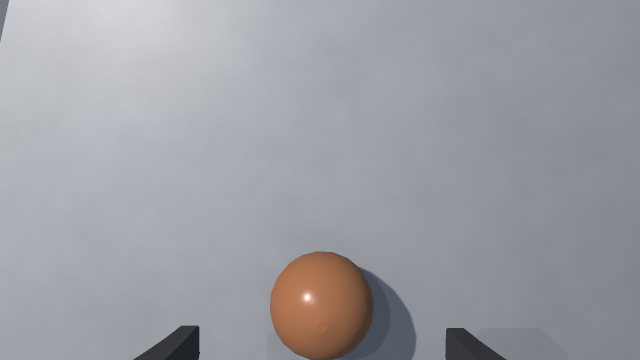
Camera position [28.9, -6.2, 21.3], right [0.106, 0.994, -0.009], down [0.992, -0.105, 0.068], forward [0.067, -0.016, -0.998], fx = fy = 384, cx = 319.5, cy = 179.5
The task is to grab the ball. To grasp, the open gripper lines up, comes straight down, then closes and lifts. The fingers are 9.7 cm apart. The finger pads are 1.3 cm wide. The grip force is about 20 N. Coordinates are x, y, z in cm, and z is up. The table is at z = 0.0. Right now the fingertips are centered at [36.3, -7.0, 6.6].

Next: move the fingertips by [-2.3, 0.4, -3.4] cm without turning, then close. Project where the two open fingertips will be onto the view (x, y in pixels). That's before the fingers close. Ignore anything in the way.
[224, 259] and [427, 261]

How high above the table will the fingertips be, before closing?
3.2 cm

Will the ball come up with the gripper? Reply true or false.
false

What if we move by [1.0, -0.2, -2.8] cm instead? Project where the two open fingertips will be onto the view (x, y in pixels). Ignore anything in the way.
[217, 331] and [424, 333]
